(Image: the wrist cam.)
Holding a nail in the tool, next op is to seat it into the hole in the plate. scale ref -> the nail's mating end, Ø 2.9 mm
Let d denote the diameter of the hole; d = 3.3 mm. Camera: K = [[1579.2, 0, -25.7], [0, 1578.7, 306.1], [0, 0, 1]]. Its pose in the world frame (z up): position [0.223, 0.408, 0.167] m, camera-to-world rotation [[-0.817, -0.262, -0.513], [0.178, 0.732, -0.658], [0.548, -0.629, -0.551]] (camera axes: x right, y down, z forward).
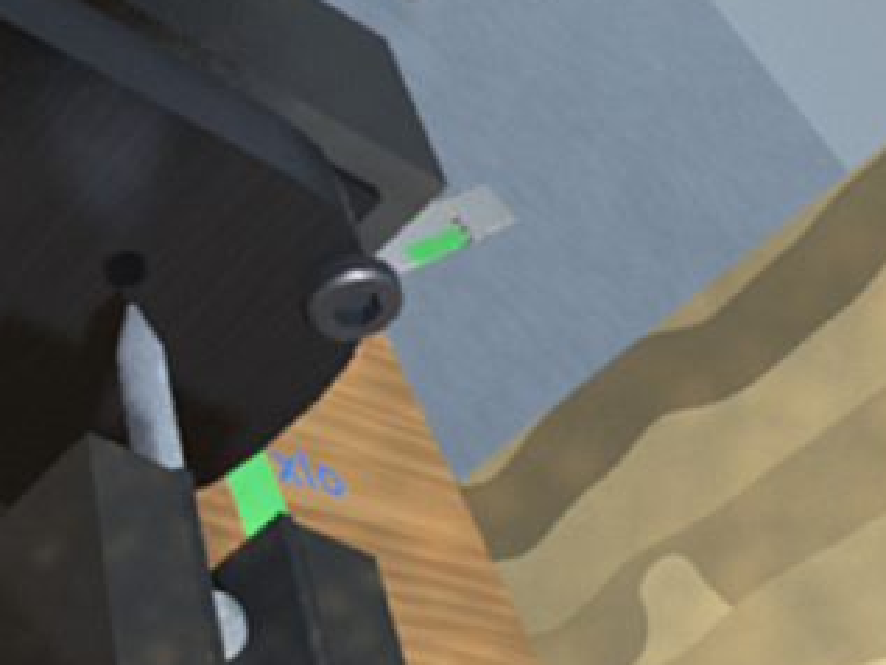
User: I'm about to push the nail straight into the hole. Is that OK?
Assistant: Yes. It's lined up and straight, so push it straight in.
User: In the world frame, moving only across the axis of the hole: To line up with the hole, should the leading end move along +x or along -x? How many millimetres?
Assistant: 0.0 mm
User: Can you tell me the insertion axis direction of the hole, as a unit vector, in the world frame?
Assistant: [-0.16, -0.99, 0.00]
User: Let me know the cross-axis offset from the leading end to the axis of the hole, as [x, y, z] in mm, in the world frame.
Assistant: [0.0, 0.0, 0.0]
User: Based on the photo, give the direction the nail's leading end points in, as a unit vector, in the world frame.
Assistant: [-0.17, -0.99, 0.00]
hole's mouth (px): x=125, y=269
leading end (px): x=131, y=306
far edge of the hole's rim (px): x=128, y=287
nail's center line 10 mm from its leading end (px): x=150, y=417
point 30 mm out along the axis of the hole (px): x=188, y=639
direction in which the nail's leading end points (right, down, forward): [-0.04, -0.68, 0.73]
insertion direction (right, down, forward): [-0.04, -0.68, 0.73]
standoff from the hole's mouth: 3.6 mm
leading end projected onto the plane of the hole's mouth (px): x=125, y=270
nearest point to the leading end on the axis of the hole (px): x=131, y=306
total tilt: 0°
